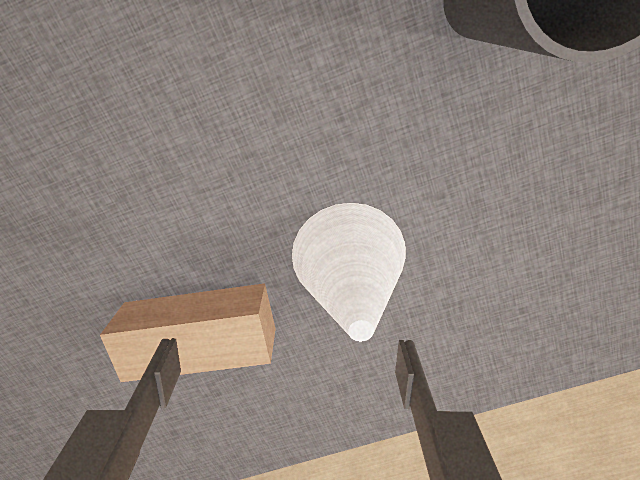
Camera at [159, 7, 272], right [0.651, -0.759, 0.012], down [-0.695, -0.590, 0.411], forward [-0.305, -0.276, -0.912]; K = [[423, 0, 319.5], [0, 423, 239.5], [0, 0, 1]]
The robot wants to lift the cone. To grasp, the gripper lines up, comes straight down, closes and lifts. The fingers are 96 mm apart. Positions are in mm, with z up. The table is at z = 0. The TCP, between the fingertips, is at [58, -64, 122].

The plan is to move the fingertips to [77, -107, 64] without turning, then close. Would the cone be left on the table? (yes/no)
no
